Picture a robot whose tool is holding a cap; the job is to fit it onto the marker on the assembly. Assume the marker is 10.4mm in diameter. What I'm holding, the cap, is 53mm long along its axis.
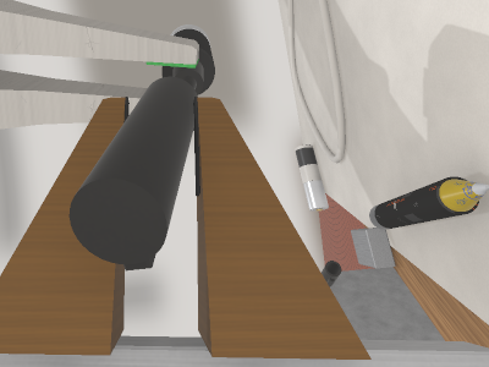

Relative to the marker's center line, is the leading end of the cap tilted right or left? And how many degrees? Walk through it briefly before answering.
Leading end at (171, 103)
50 mm back along its center line: (121, 212)
If it were straight, that would be at (157, 215)
The difference has a component of 35.7 px left
At about 6.65 px/mm, that's 35.7 / 6.65 = 5.4 mm
Its rear end leans asin(5.4 / 50) = 6° that way, so its leading end points right
Answer: 6° right

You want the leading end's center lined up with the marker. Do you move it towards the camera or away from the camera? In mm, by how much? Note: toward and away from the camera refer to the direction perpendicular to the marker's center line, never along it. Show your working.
Leading end at (171, 103), marker at (188, 93)
Gap along the axis ≈ 11.0 mm
Pushed straight on, it lands at (172, 90)
Its miss has a component of 1.9 px towards the camera
Scale that way ≈ 3.33 px/mm
Offset = 1.9 / 3.33 = 0.6 mm
Answer: 0.6 mm away

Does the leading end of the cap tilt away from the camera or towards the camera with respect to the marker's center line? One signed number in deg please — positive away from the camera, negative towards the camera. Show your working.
If it were straight, the cap would be seen about 20° from end-on
It's seen about 21° from end-on
Its rear end leans 21 - 20 = 1° away from the camera, so its leading end points towards the camera
Answer: -1

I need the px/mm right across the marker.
3.5

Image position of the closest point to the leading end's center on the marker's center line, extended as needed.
(187, 106)
